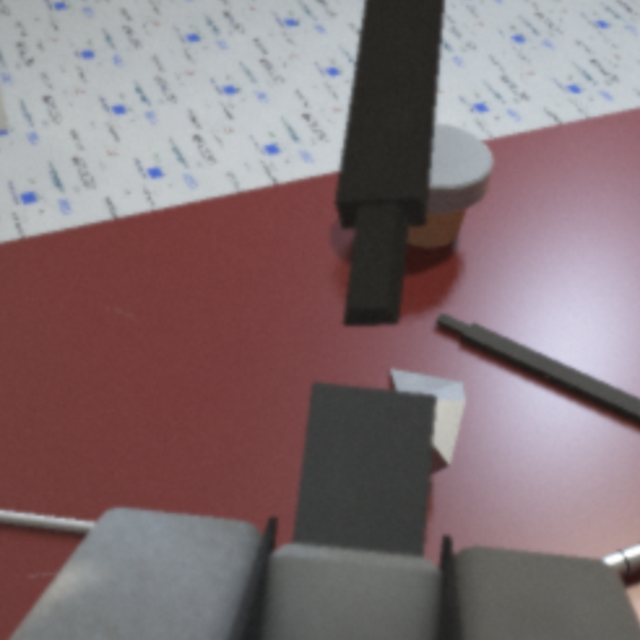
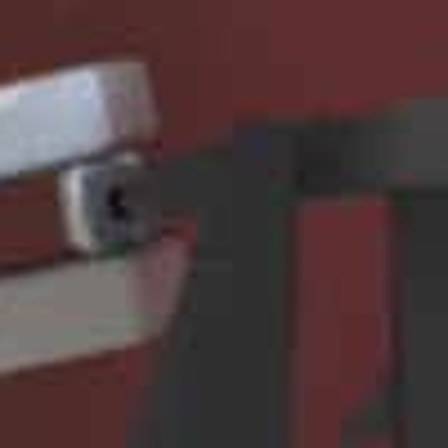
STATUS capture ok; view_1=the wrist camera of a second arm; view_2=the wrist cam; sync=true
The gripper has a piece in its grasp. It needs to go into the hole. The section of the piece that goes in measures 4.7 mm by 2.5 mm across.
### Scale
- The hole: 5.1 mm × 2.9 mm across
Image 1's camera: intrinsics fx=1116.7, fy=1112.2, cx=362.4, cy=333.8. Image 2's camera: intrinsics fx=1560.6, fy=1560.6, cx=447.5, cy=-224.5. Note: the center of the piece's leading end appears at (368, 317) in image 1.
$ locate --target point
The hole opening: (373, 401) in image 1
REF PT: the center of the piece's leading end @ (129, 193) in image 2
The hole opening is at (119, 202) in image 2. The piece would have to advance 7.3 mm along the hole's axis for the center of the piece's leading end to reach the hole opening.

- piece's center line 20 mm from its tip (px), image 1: (389, 142)
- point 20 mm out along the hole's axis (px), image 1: (397, 174)
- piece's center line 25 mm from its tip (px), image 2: (210, 179)
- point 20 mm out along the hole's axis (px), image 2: (136, 203)
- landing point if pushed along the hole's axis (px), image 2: (123, 193)
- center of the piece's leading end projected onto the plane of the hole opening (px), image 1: (359, 403)
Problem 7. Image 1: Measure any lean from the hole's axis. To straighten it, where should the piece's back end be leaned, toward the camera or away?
It should be leaned toward the camera.
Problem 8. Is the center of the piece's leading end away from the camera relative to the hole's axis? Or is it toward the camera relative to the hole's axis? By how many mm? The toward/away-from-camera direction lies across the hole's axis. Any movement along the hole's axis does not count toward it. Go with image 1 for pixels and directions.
away, 0.8 mm
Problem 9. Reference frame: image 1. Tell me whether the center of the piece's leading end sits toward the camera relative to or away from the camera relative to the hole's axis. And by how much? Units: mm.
away, 0.8 mm
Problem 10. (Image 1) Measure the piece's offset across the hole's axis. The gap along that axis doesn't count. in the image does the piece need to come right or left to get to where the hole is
right
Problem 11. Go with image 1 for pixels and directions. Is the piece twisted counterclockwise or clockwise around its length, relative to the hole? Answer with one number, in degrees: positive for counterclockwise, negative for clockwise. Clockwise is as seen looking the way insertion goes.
-13
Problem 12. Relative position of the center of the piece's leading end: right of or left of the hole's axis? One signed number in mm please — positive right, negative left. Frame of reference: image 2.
+0.5
